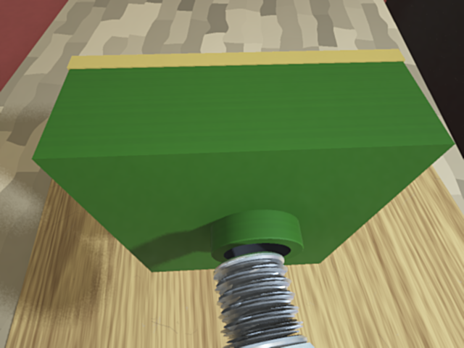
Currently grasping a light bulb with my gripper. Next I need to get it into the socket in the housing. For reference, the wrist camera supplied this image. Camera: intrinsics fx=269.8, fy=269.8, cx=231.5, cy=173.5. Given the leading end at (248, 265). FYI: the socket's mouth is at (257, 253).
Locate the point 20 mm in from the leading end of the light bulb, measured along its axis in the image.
(262, 329)
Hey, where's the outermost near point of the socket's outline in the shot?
(256, 243)
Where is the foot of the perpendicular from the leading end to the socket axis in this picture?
(258, 271)
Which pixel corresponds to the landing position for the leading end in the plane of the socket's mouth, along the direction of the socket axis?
(246, 246)
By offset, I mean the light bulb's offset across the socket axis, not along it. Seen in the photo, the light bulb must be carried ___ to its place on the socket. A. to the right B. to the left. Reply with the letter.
A
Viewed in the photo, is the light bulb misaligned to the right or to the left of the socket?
Left
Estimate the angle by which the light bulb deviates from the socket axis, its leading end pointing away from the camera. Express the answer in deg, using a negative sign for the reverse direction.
3
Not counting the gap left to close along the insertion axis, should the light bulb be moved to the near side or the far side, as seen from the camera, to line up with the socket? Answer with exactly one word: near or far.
far
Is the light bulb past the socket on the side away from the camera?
No
